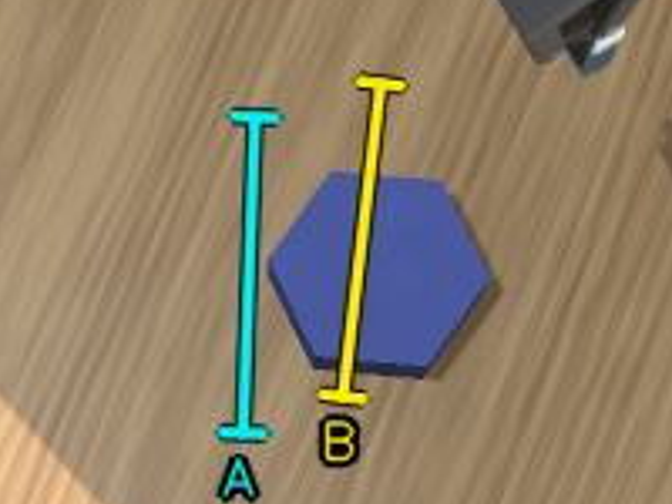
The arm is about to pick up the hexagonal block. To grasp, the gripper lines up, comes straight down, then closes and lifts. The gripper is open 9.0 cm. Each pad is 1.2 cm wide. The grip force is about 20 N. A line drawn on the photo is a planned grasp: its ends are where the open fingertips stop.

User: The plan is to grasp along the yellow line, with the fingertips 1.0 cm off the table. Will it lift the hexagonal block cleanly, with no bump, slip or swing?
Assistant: Yes.
